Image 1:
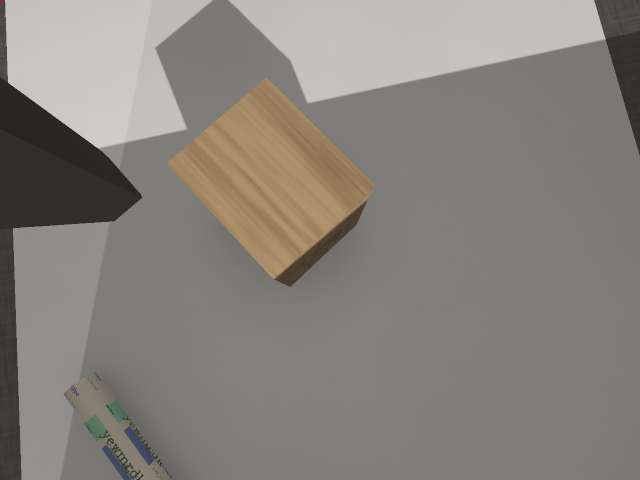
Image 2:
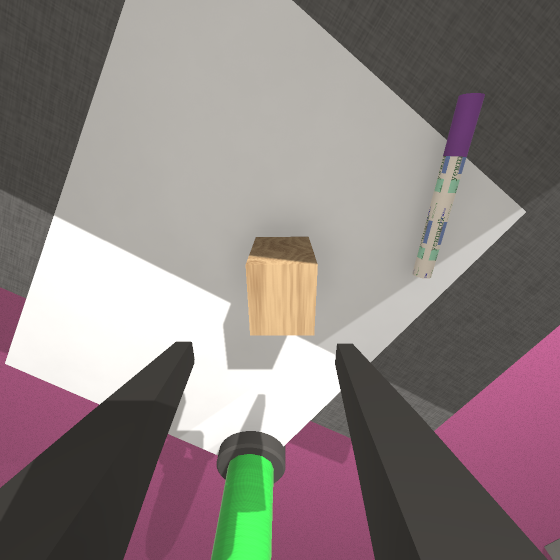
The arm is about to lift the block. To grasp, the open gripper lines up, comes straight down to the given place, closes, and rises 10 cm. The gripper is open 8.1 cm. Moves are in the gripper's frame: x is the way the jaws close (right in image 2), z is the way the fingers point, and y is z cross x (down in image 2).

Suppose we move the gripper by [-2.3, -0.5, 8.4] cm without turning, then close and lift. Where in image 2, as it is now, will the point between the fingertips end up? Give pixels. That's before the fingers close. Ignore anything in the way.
[244, 282]

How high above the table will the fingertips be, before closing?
3.3 cm

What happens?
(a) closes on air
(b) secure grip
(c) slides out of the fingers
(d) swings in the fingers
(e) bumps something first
e

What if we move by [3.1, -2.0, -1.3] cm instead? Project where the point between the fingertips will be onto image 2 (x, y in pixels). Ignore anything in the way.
[325, 337]

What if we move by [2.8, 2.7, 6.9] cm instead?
[303, 325]
